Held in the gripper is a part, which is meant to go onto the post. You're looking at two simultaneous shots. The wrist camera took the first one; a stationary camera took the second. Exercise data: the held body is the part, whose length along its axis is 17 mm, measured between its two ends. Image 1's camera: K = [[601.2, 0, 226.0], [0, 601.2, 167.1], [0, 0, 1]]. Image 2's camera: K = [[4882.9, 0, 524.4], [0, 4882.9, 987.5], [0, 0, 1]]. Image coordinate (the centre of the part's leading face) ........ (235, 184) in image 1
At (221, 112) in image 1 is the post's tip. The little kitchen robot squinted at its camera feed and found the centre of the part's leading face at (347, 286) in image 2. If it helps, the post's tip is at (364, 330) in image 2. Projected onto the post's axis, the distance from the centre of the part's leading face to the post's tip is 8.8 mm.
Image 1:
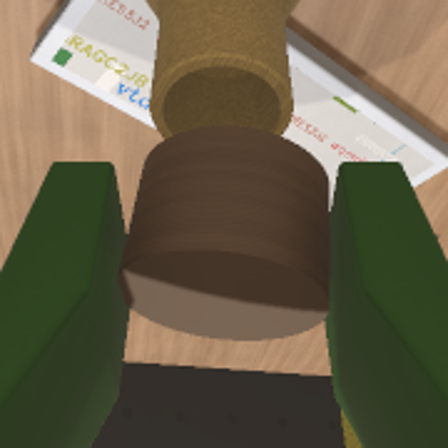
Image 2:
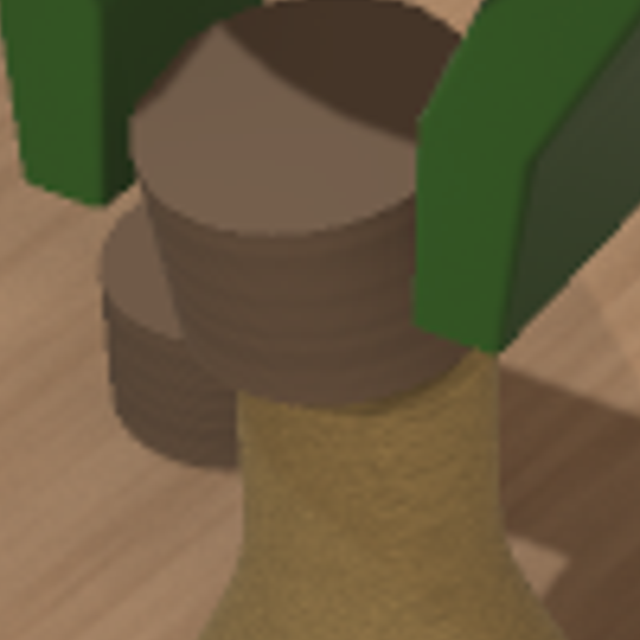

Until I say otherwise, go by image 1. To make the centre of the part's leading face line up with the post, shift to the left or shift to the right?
Left
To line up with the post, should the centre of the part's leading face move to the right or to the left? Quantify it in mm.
Left, 2 mm
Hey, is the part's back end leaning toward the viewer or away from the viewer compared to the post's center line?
Away
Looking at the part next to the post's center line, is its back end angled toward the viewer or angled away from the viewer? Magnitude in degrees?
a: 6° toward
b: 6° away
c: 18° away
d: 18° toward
b
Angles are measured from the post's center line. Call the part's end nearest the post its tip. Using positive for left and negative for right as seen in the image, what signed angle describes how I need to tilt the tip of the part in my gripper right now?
6°
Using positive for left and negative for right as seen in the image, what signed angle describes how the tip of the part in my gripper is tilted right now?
-6°
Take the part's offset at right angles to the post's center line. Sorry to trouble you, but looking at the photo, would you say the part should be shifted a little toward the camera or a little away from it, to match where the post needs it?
toward
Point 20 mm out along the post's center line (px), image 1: (220, 230)
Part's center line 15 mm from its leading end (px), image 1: (223, 287)
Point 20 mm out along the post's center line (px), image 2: (355, 118)
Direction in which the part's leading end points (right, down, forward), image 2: [0.15, 0.62, 0.77]
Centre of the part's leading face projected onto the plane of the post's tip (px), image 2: (352, 377)
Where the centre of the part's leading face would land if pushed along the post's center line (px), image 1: (234, 138)
